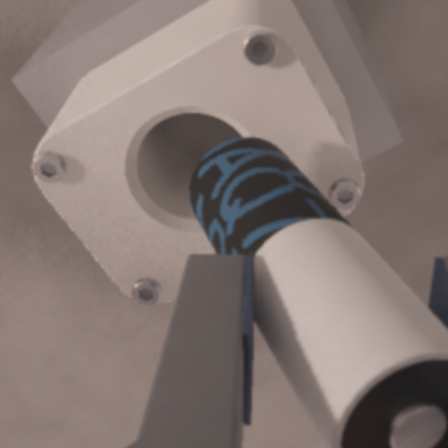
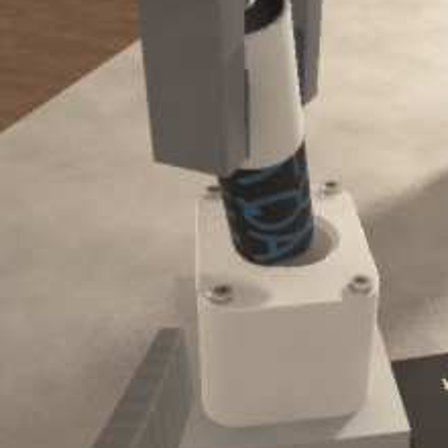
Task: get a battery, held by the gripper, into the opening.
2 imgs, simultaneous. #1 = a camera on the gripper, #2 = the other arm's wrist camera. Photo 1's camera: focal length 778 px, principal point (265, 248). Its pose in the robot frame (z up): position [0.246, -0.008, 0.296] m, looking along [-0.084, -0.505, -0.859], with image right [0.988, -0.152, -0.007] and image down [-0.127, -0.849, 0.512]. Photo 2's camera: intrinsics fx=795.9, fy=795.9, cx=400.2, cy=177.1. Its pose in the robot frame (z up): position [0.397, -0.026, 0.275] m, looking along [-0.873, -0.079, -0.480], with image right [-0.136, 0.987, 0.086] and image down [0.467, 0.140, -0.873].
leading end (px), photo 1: (241, 187)
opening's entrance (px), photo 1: (194, 172)
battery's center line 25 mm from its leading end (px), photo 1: (285, 248)
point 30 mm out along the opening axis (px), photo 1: (179, 249)
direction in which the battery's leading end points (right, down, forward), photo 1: [-0.32, -0.47, 0.83]
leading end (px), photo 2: (273, 234)
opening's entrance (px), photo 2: (288, 237)
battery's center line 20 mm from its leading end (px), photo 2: (264, 181)
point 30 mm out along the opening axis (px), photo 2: (290, 137)
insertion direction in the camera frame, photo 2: [-0.09, 0.87, 0.48]
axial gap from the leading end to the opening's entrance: 6.7 mm
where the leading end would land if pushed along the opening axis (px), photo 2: (273, 256)
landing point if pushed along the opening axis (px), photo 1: (242, 172)

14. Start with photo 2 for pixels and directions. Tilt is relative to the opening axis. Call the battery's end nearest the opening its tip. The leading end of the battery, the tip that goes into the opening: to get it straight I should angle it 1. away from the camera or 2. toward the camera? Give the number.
2

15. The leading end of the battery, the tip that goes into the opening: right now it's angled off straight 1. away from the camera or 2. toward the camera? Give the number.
1

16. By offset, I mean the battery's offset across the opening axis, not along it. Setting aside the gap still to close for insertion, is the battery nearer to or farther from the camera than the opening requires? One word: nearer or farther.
nearer

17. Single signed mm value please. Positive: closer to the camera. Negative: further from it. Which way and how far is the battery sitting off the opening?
8.8

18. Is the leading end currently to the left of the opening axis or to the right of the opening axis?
left

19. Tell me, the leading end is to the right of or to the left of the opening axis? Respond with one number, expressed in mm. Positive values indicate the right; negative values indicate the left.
-3.9

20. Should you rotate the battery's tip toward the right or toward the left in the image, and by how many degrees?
Toward the left, 6°

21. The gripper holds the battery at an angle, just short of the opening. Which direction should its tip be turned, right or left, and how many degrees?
Left, 6 degrees
